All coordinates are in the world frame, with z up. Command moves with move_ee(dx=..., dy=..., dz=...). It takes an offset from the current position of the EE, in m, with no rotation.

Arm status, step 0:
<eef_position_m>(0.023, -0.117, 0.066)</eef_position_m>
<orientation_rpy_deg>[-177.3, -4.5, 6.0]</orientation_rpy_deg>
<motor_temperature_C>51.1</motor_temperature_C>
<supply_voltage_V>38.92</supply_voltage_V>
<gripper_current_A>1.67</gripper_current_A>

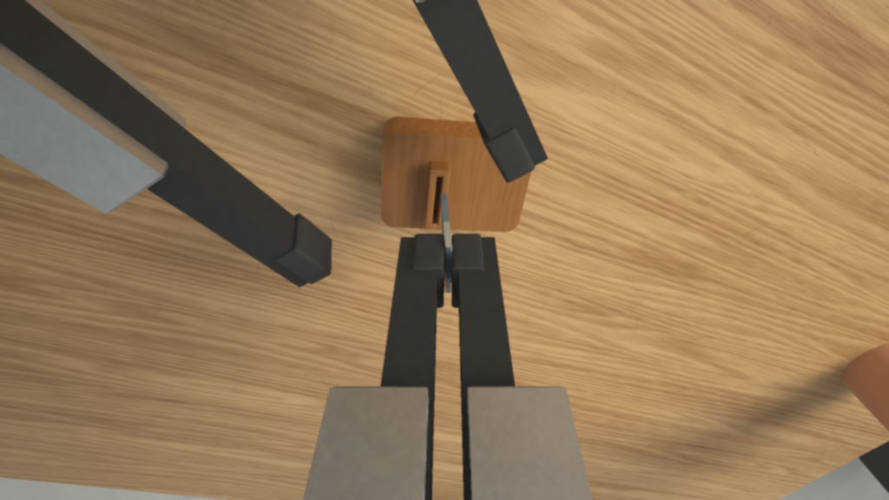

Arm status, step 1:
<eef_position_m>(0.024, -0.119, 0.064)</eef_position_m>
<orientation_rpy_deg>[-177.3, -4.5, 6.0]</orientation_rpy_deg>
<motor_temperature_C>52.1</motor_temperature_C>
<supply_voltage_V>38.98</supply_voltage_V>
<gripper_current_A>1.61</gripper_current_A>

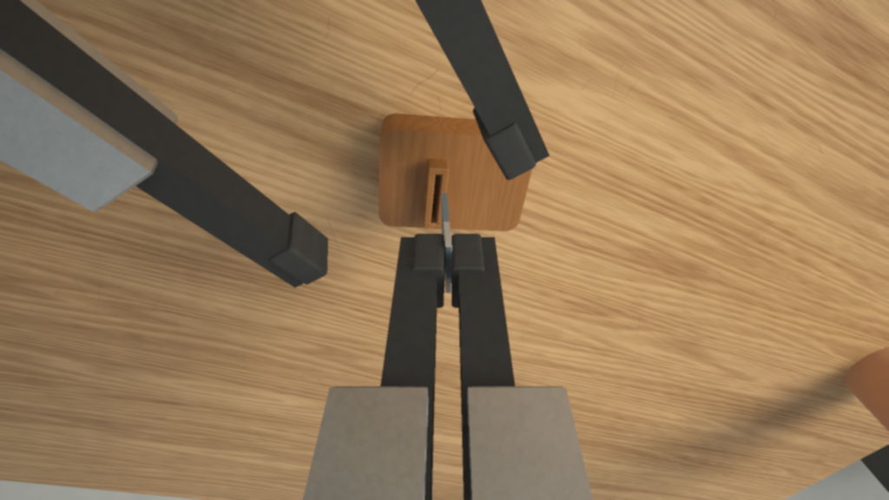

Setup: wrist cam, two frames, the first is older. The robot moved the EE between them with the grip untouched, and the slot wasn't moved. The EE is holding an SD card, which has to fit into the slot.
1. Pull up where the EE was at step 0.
(0.023, -0.117, 0.066)
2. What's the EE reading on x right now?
0.024
